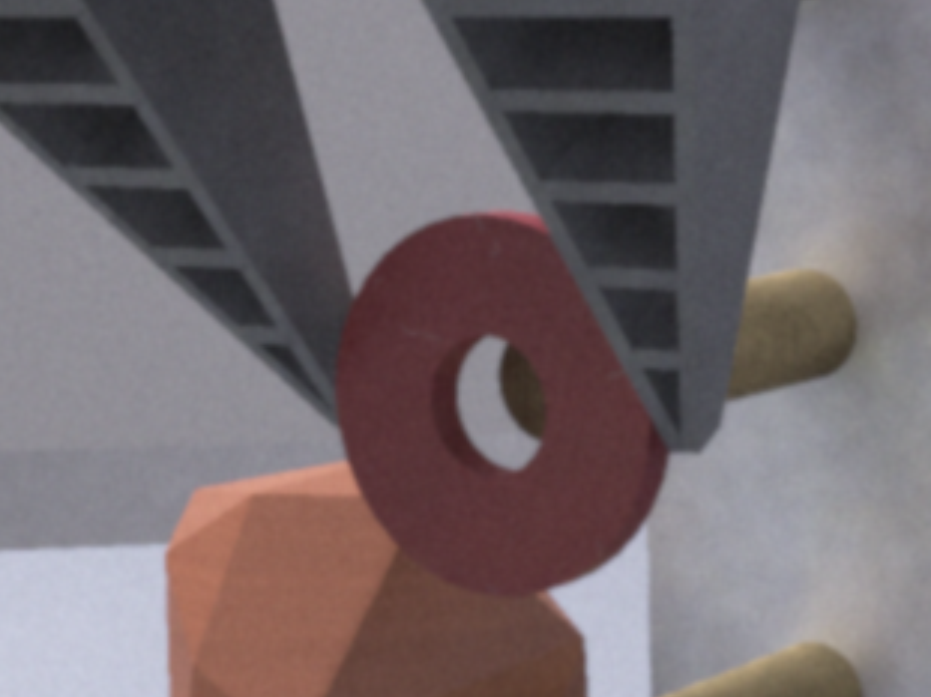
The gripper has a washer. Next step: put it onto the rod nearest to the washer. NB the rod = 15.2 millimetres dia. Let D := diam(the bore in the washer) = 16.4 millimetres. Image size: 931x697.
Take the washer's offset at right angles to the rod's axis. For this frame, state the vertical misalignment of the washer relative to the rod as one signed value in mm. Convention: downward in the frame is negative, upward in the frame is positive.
-1.2 mm

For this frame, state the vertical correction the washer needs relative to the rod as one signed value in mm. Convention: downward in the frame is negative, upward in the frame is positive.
+1.2 mm

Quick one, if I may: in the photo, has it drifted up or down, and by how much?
Down, 1.2 mm

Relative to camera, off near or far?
Near

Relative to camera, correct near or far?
Far
